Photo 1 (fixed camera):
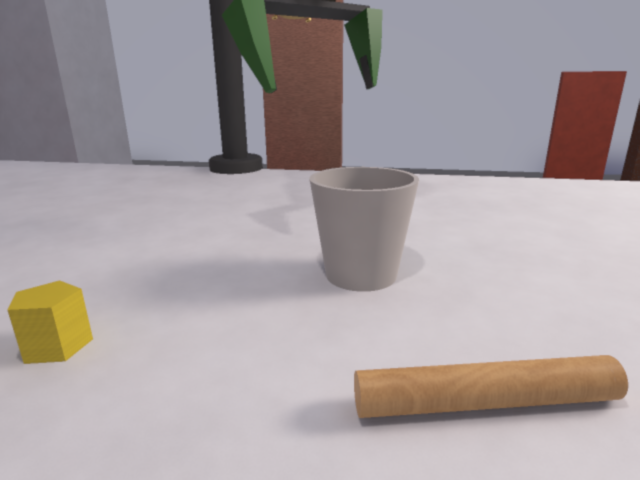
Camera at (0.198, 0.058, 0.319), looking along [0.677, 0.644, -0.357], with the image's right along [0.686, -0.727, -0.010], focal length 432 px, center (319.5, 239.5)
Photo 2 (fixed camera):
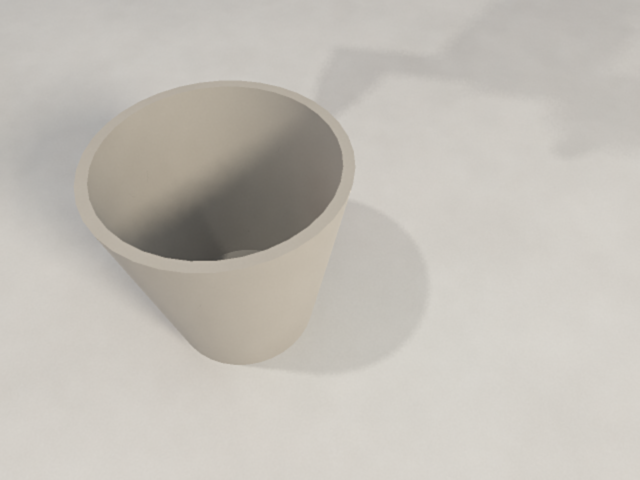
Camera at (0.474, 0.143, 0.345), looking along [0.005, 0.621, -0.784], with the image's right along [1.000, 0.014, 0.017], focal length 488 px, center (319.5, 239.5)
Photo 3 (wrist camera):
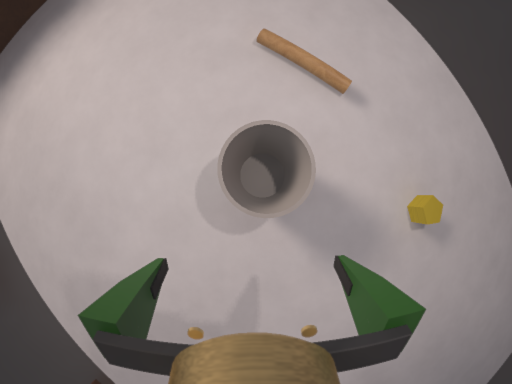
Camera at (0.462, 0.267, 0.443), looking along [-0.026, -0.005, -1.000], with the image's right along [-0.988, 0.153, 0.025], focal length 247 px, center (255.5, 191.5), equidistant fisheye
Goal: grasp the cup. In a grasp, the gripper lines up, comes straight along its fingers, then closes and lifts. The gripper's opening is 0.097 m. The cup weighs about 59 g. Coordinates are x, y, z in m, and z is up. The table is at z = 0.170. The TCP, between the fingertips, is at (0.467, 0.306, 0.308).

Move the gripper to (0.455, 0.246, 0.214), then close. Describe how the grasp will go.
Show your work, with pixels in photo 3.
Open fingertips: (202, 171) and (305, 170)
Their height above the table: 0.044 m
Way in: clear.
The fingers overlap it by 0.038 m from their tips.
Width at the pads: 0.075 m
Once gripped, the pads press on it head-on.
Weight: about 59 g
Center of mass: (264, 172)
The pads can hold that.
Answer: It's held firmly, and lifts cleanly.

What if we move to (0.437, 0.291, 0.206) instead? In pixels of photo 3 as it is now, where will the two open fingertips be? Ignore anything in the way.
(229, 215) and (327, 213)

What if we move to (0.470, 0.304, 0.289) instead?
(172, 253) and (320, 251)

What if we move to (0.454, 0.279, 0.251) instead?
(200, 207) and (322, 206)

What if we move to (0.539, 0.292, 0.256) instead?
(109, 237) and (219, 241)

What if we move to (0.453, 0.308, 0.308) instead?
(190, 263) and (355, 258)

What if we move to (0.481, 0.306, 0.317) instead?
(140, 269) and (315, 270)

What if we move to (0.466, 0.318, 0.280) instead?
(185, 268) and (325, 265)

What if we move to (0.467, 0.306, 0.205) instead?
(201, 235) and (299, 233)
